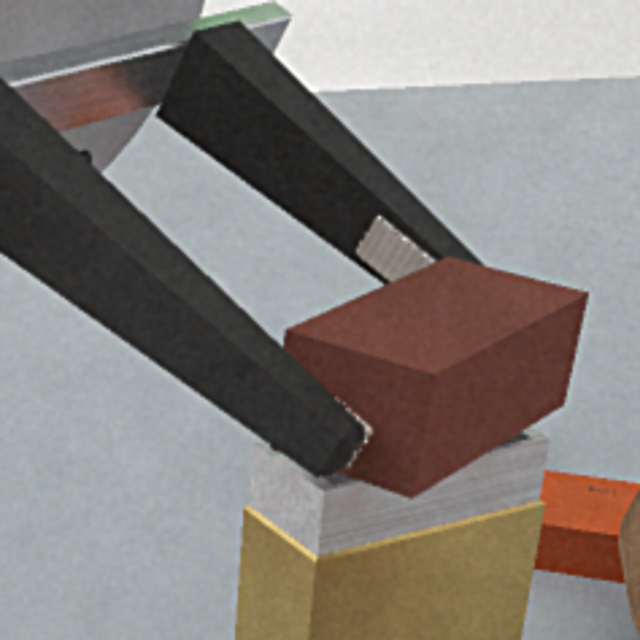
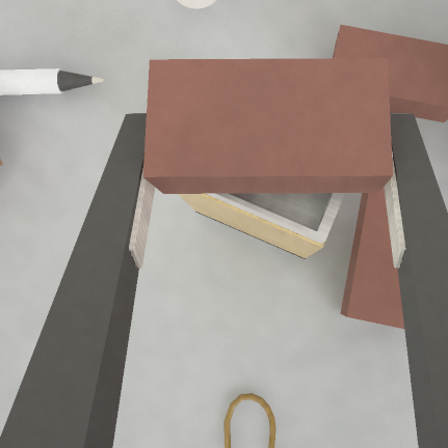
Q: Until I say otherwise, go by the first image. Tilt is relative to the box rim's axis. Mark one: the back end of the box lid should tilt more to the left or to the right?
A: left
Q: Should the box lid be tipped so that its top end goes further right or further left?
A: left
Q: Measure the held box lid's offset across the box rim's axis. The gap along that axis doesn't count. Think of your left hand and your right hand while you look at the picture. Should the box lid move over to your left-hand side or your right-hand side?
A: It should move over to the left-hand side.
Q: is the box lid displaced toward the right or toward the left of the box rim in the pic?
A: toward the right
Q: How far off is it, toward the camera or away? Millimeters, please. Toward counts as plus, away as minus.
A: +5.6 mm
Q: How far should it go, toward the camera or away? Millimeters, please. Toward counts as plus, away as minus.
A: -5.6 mm
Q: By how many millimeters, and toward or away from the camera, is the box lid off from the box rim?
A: 5.6 mm toward the camera.
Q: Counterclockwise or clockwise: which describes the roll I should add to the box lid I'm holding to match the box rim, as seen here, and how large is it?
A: Clockwise, 23.3°.
